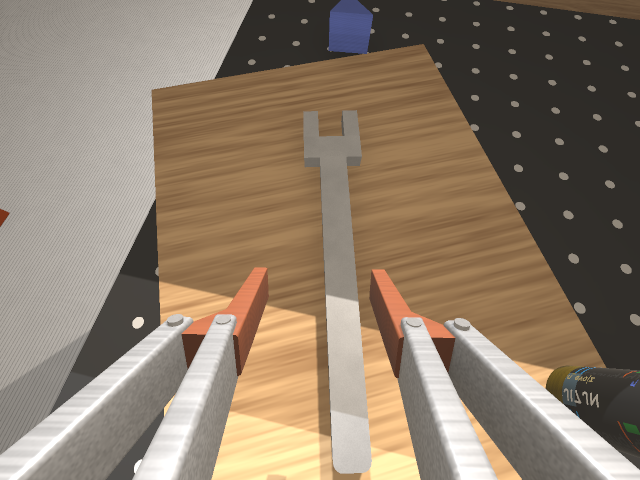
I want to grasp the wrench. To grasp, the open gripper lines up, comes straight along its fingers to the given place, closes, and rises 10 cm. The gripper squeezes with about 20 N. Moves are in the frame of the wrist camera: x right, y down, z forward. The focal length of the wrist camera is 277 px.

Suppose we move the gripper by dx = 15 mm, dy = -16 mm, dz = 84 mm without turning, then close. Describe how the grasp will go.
The fingers miss it, and close on air.

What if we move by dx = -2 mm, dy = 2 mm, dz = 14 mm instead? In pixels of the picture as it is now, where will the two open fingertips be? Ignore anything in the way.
[269, 282] and [361, 284]

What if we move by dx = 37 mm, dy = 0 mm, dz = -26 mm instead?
[351, 293] and [479, 295]

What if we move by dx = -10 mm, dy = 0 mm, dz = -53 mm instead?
[200, 310] and [369, 313]

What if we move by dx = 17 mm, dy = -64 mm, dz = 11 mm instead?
[305, 155] and [399, 157]
